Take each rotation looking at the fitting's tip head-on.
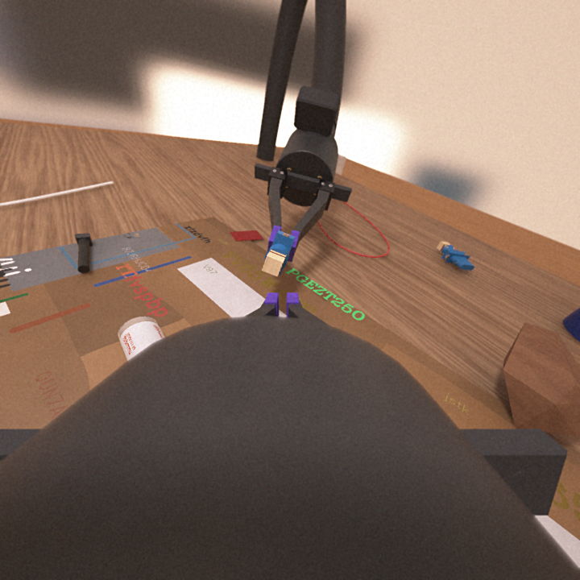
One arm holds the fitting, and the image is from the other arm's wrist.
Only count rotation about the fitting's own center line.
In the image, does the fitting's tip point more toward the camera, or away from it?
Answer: Toward
